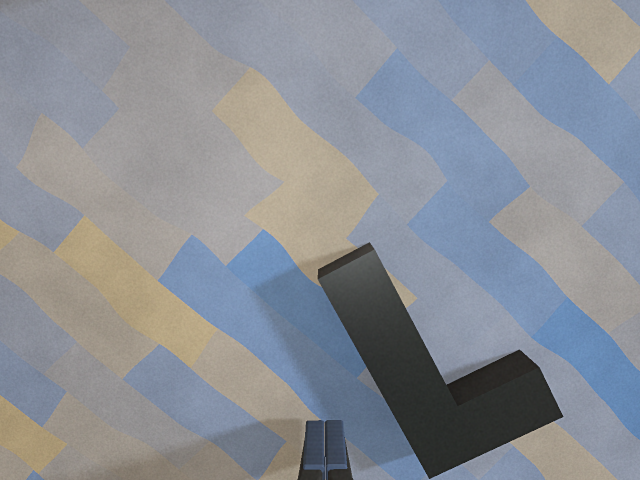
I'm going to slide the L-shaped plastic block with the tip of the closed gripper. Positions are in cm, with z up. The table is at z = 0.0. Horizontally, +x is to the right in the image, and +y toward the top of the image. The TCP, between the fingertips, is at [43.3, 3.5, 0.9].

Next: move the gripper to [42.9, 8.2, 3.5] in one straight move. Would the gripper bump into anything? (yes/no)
no

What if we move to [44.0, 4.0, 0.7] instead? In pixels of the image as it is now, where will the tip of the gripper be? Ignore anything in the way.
[341, 430]
